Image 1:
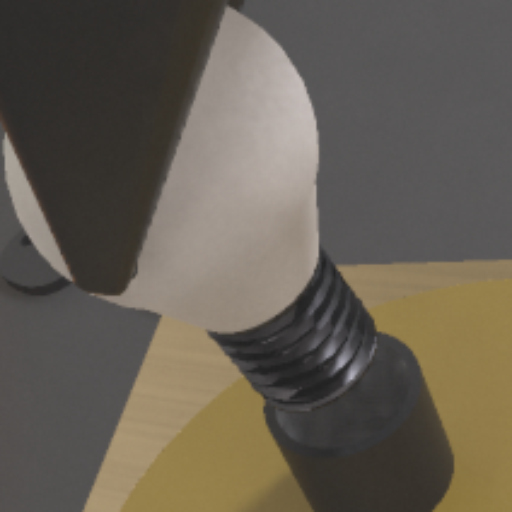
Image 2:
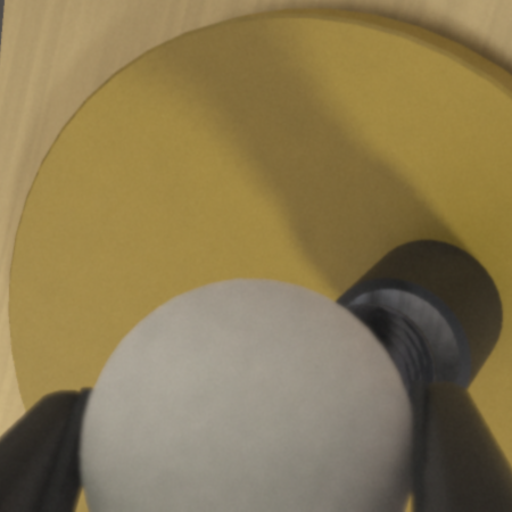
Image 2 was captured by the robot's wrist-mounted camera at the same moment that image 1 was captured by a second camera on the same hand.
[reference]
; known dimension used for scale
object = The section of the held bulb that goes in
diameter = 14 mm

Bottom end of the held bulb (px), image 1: x=318, y=360
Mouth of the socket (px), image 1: x=340, y=391
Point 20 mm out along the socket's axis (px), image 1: x=280, y=261
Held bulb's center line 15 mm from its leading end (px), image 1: x=247, y=266
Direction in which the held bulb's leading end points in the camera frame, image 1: [0.52, 0.55, 0.66]
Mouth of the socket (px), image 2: x=394, y=353
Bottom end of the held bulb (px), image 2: x=374, y=367
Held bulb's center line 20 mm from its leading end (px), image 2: x=299, y=415
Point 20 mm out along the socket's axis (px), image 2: x=329, y=431
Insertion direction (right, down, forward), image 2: [0.36, -0.15, 0.92]
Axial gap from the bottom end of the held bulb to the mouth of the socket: 5.8 mm
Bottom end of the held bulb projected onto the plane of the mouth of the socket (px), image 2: x=391, y=347
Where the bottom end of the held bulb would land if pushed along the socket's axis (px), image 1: x=334, y=394
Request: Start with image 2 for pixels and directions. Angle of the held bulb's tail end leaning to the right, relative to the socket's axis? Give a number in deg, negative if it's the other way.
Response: -1
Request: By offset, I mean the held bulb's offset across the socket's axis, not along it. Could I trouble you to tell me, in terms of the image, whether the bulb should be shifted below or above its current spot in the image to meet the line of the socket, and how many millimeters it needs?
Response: Below, 0.7 mm
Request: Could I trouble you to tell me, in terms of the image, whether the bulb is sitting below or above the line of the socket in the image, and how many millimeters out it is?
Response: Above, 0.7 mm
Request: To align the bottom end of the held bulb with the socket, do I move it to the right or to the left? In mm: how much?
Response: 0.3 mm right
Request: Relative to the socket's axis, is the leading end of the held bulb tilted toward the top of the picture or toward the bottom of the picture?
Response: Down
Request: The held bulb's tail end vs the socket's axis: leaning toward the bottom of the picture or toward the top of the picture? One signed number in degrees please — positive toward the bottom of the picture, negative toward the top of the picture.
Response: -9
